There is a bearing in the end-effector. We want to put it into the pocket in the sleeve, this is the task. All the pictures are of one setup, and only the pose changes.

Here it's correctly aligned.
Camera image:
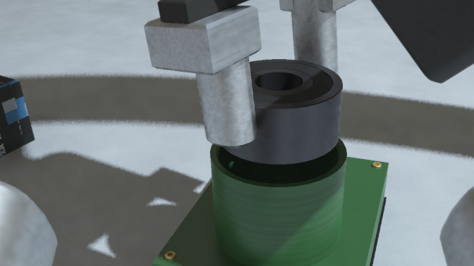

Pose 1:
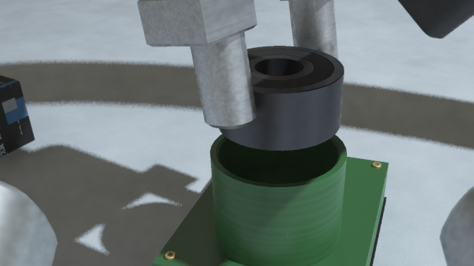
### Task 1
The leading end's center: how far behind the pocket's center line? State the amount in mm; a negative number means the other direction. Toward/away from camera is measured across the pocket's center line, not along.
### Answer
-0.1
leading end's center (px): (278, 120)
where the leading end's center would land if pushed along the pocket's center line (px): (278, 149)
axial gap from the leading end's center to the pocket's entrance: 12.7 mm

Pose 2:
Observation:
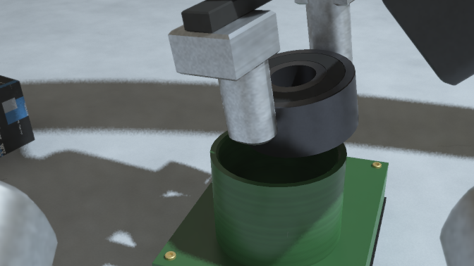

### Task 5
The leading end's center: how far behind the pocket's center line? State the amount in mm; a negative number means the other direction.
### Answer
9.6
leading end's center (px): (299, 123)
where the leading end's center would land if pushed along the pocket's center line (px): (299, 138)
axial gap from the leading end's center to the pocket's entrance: 6.6 mm

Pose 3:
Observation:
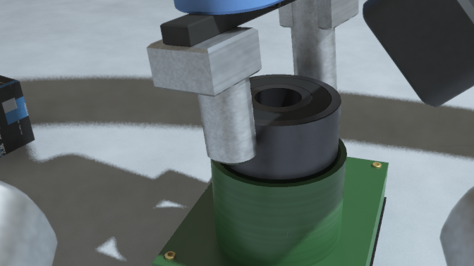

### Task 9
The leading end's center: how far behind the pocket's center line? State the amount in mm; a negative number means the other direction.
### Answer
0.0
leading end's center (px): (278, 147)
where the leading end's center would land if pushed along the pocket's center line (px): (278, 149)
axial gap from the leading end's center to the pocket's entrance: 0.9 mm

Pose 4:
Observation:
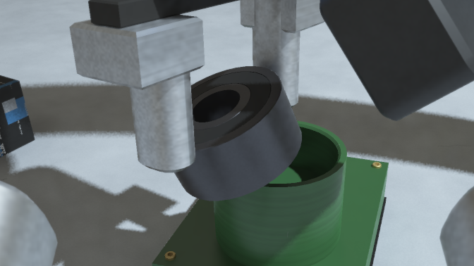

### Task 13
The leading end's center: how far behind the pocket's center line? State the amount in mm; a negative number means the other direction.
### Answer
-17.4
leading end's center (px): (239, 153)
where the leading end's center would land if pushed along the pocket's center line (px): (240, 173)
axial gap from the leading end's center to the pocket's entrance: 8.5 mm

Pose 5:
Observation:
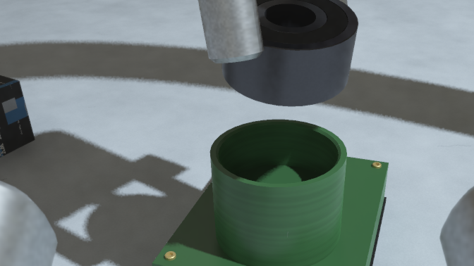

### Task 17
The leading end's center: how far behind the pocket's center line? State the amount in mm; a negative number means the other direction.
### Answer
3.9
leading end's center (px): (285, 69)
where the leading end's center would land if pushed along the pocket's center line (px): (284, 144)
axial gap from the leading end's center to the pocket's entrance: 31.5 mm

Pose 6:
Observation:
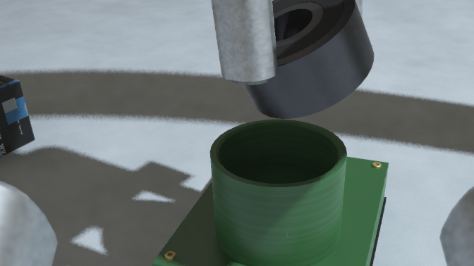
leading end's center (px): (310, 73)
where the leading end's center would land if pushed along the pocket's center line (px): (307, 150)
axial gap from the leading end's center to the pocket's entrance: 31.5 mm

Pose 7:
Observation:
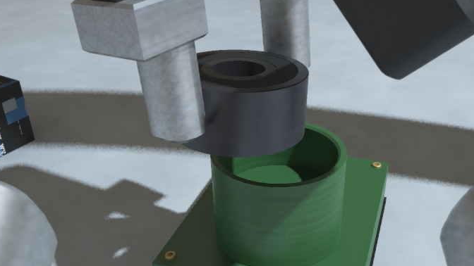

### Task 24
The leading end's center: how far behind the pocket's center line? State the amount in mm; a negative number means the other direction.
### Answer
-15.3
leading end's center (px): (238, 127)
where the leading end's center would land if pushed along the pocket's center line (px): (239, 170)
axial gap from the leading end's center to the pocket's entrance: 17.7 mm
